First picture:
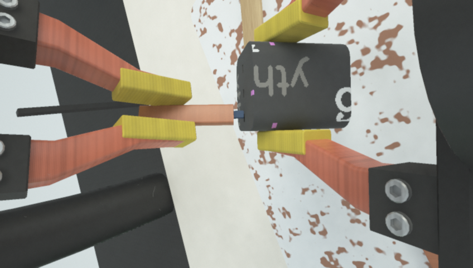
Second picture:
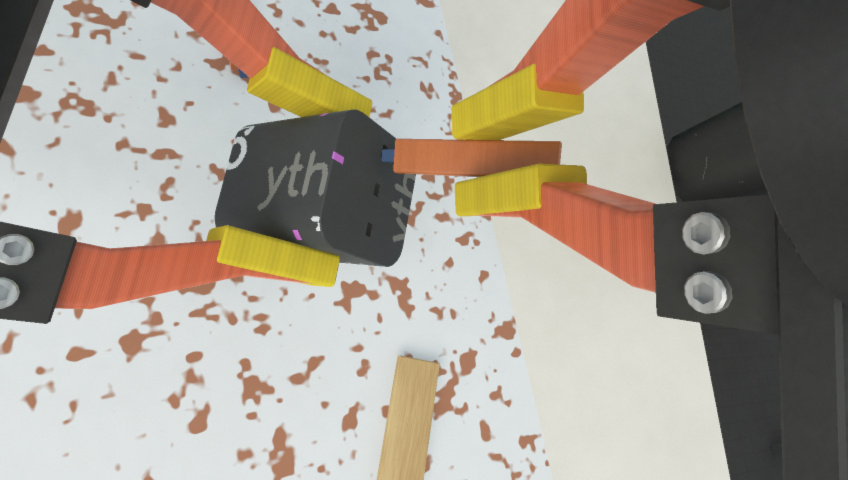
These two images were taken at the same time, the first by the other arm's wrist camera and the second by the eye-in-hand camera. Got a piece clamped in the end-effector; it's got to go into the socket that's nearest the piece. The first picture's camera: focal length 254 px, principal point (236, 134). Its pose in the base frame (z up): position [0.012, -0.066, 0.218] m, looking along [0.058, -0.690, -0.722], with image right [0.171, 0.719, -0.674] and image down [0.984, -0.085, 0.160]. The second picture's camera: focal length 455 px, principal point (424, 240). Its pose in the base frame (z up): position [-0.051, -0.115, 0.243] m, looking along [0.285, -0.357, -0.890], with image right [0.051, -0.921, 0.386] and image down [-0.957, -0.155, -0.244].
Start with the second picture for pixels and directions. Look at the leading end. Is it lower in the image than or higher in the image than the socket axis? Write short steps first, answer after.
Leading end at (383, 155), socket at (384, 151)
Gap along the axis ≈ 0.4 mm
Pushed straight in, it lands at (382, 155)
Its miss has a component of 3.7 px down in the image
Scale that way ≈ 3.4 px/mm
Offset = 3.7 / 3.4 = 1.1 mm
Final answer: Lower
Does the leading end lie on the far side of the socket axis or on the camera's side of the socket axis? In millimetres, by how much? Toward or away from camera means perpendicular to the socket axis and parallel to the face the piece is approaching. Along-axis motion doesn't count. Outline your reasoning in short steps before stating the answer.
The second picture: leading end at (383, 155), socket at (384, 151)
The first picture: leading end at (243, 114), socket at (244, 117)
Let g be the gap along the axis, d the offset away from the second picture's camera, and s the offset downward in the second picture
s ≈ 1.1 mm
In the second picture it looks -0.5 mm out along the axis: 0.8 g + 0.6 d = -0.5
In the first picture it looks 0.2 mm out along the axis: 0.98 g + 0.18 d + 0.1 s = 0.2
Solving: g = 0.3 mm, d = -1.3 mm
Final answer: Camera's side, 1.3 mm
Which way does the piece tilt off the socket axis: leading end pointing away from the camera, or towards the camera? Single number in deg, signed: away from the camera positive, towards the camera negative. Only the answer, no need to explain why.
-9
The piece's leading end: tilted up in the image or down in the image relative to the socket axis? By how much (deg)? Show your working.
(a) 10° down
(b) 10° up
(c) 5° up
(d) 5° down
Leading end at (383, 155)
50 mm back along its center line: (556, 161)
If it were straight, that would be at (549, 143)
The difference has a component of 19.4 px down in the image
At about 4.1 px/mm, that's 19.4 / 4.1 = 4.7 mm
Its rear end leans asin(4.7 / 50) = 5° that way, so its leading end points up in the image
Final answer: c
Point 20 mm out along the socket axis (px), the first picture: (203, 118)
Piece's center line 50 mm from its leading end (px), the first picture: (142, 116)
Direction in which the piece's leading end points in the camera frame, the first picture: [1.00, -0.01, -0.01]
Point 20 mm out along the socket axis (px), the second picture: (442, 147)
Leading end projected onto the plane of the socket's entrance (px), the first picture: (244, 114)
